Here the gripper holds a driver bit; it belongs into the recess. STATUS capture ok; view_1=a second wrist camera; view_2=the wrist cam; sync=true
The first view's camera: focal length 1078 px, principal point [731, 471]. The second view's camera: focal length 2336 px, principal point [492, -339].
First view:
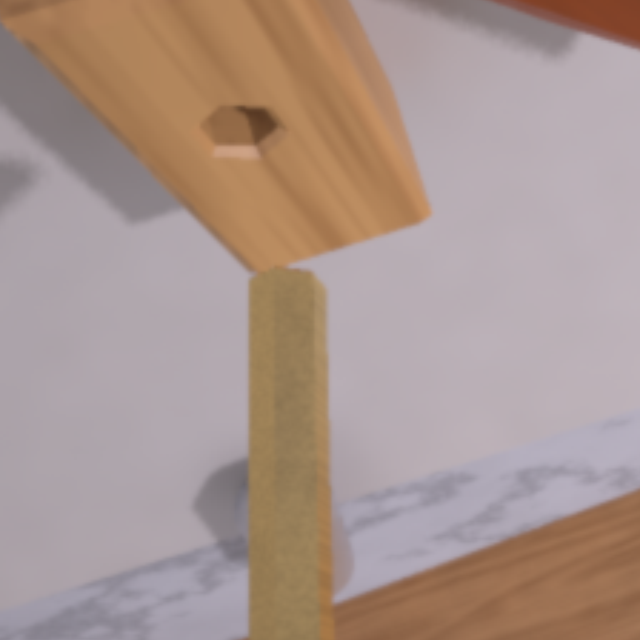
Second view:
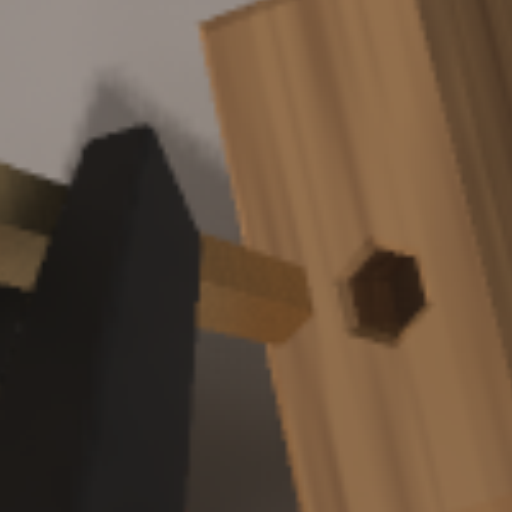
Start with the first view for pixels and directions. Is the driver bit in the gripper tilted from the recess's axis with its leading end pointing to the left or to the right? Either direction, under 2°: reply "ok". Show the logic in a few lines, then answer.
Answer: Leading end at [288, 279]
30 mm back along its center line: [291, 546]
If it were straight, that would be at [358, 531]
The difference has a component of 69.1 px to the left
At about 10.32 px/mm, that's 69.1 / 10.32 = 6.7 mm
Its rear end leans asin(6.7 / 30) = 13° that way, so its leading end points to the right
=> Right
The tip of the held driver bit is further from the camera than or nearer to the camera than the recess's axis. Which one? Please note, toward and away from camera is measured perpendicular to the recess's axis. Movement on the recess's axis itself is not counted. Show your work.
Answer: The first view: leading end at [288, 279], recess at [241, 132]
The second view: leading end at [273, 301], recess at [382, 291]
Let g be the gap along the axis, d the offset away from the first view's camera, and s the offset to the right in the first view
s ≈ 0.6 mm
In the first view it looks 15.7 mm out along the axis: 0.81 g + 0.59 d = 15.7
In the second view it looks 1.3 mm across the axis (down is positive): -1.0 d + 0.07 s = 1.3
Solving: g = 20.3 mm, d = -1.3 mm
=> Nearer
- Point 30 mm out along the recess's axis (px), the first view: [305, 363]
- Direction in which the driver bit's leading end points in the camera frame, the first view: [-0.11, -0.96, 0.25]
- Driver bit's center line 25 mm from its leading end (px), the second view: [184, 276]
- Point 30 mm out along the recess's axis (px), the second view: [224, 285]
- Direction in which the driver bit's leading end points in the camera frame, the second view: [0.20, 0.33, 0.92]
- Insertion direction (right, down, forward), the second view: [0.41, 0.25, 0.88]
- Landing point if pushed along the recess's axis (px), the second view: [377, 304]
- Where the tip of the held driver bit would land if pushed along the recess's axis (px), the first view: [245, 125]
